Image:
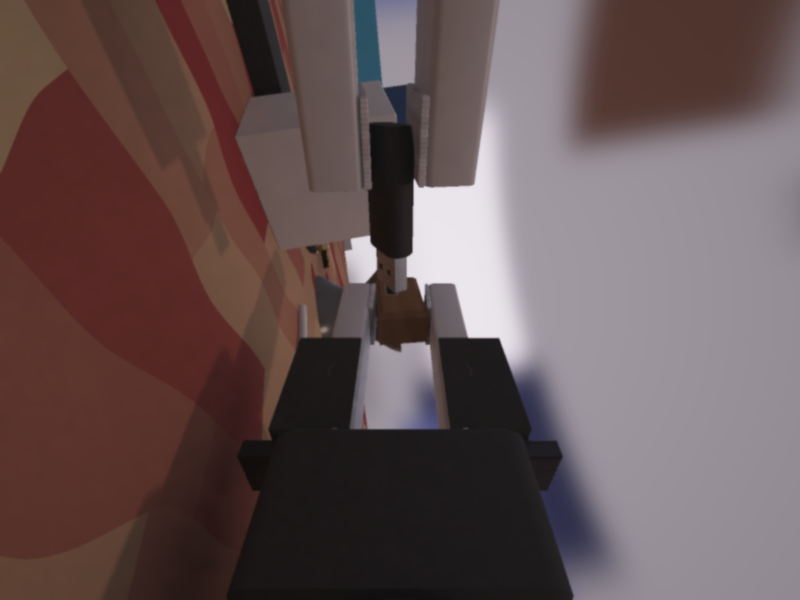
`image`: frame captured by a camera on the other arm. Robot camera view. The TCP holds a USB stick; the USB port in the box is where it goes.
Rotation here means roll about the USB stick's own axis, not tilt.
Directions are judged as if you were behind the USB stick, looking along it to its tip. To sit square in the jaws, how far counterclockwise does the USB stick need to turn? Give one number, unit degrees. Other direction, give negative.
-22
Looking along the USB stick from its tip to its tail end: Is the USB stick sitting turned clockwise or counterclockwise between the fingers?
Clockwise
